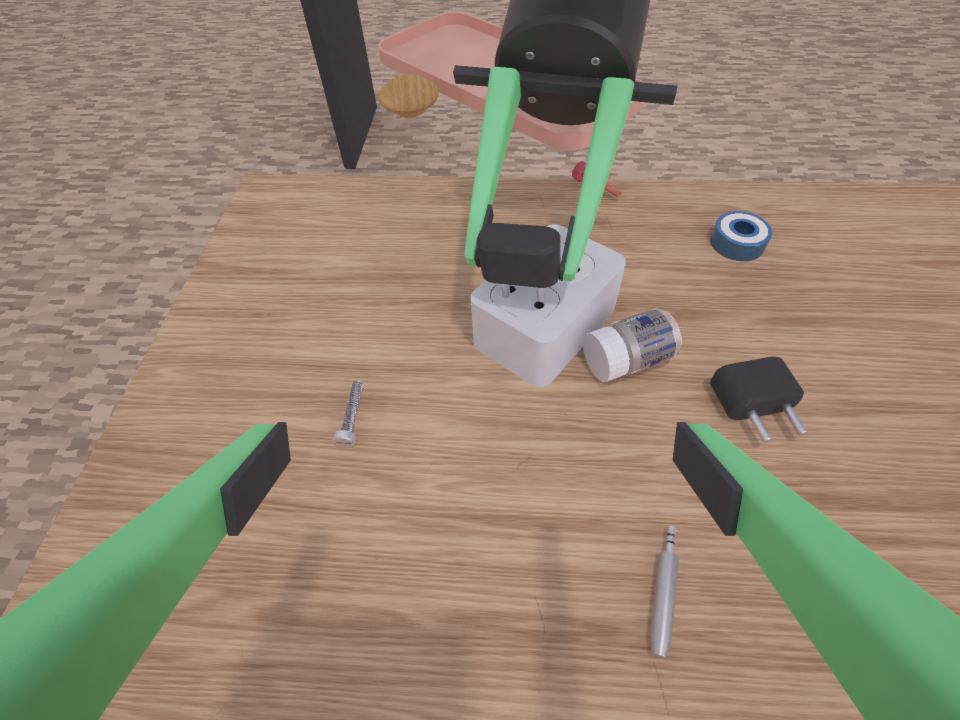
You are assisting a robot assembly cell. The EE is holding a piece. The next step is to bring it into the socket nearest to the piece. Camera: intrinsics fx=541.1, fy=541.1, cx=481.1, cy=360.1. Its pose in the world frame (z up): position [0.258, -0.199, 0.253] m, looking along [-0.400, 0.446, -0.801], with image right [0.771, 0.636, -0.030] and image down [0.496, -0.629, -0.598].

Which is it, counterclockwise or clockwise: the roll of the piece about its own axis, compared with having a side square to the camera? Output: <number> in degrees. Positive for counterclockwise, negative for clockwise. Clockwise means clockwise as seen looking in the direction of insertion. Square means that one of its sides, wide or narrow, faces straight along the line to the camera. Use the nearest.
-16

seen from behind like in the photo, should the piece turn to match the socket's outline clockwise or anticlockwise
clockwise

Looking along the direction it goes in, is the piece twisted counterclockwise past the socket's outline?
Yes.

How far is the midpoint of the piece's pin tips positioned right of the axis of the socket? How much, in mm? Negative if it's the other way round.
-0.6

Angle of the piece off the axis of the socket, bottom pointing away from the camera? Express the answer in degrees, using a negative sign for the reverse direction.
1

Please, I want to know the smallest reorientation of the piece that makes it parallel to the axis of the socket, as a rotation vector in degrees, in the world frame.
[-4, 4, 0]

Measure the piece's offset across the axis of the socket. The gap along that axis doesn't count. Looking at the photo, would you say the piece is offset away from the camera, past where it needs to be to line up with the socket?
No

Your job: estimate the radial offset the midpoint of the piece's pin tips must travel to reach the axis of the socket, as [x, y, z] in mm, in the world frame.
[-0.8, 2.1, 0.0]

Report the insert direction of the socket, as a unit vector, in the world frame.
[0.00, 0.00, -1.00]

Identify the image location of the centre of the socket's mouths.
(524, 296)

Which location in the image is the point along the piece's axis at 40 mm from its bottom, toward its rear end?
(517, 240)

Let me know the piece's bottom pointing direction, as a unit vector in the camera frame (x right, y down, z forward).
[0.13, 0.58, 0.80]

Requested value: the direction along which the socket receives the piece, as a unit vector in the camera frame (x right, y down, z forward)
[0.03, 0.60, 0.80]

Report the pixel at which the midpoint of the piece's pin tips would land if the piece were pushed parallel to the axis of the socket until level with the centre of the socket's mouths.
(523, 299)

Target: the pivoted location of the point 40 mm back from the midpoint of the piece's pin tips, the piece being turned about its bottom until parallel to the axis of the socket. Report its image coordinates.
(526, 239)

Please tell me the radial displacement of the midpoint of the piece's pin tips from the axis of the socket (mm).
2.2 mm

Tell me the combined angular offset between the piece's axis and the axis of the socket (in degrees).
6°
